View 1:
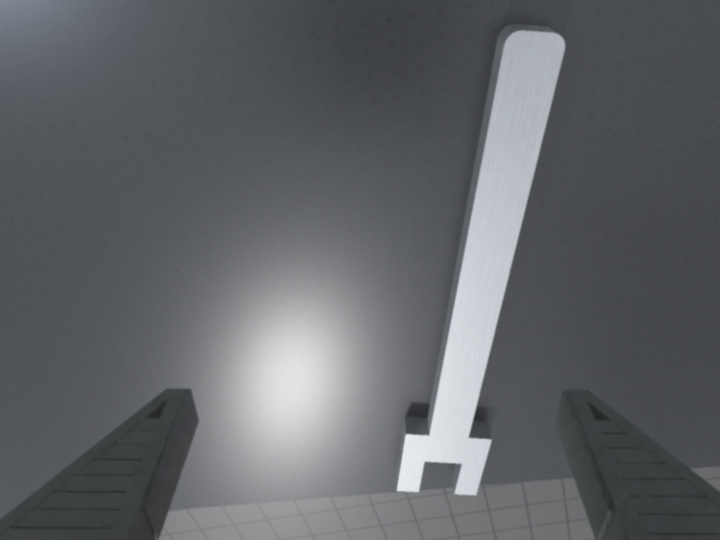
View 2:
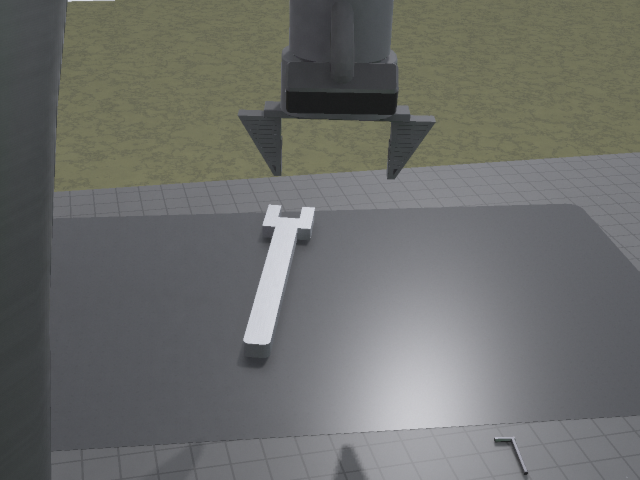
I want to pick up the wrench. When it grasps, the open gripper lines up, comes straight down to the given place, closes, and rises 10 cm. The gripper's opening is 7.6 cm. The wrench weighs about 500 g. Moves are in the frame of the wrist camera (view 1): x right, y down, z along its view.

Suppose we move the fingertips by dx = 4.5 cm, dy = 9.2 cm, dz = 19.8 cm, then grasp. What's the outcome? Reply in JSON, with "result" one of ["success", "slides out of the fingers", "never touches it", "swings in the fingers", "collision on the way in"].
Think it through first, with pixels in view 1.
Open fingertips: (379, 485) and (515, 486)
Their height above the table: 0.7 cm
Way in: clear.
The fingers overlap it by 0.4 cm from their tips.
Width at the pads: 4.4 cm
Once gripped, the pads press on it head-on.
Weight: about 500 g
Center of mass: (467, 334), 10.7 cm horizontally from the middle of where it's gripped
That's more twist than the pads can resist.
Answer: {"result": "swings in the fingers"}
